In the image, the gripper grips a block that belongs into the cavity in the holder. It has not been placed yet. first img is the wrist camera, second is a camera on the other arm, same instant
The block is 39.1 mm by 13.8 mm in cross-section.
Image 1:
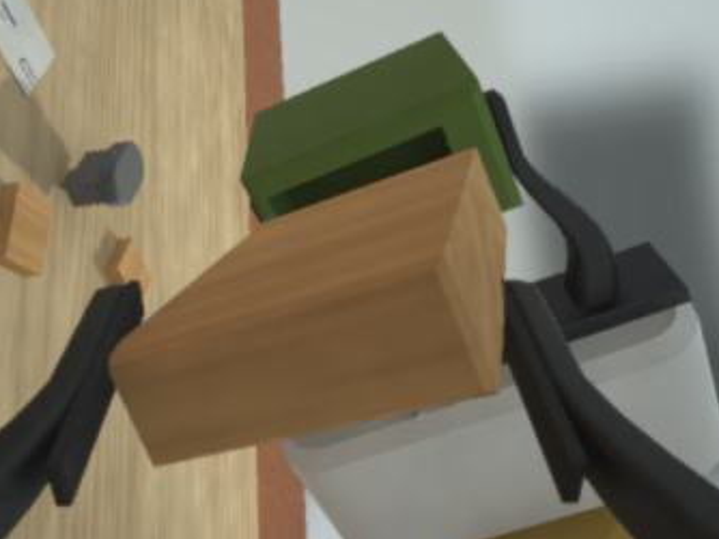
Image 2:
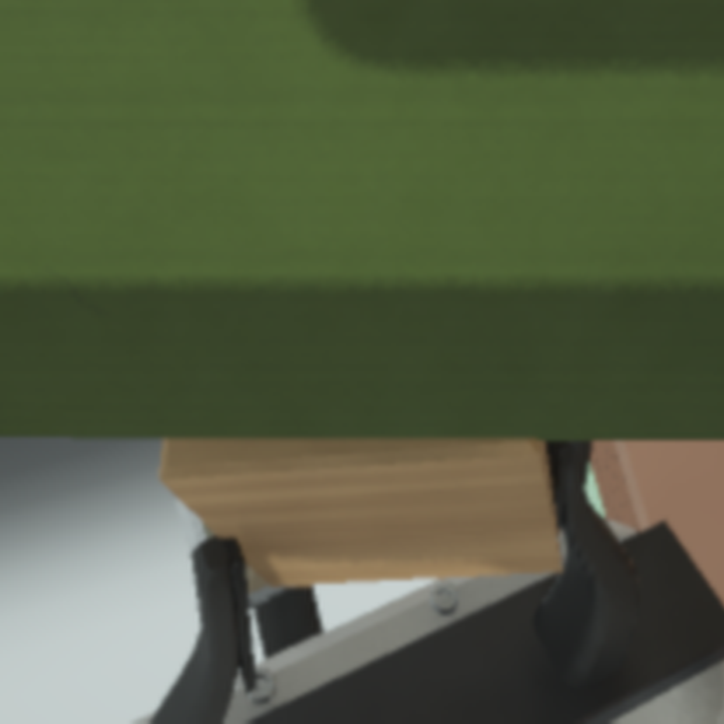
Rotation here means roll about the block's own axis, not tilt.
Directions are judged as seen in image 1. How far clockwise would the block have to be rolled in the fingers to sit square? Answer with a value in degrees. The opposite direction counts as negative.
23

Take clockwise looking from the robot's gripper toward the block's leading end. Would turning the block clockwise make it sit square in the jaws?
Yes

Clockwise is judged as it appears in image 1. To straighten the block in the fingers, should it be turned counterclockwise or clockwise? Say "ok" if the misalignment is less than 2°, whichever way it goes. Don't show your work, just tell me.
Clockwise
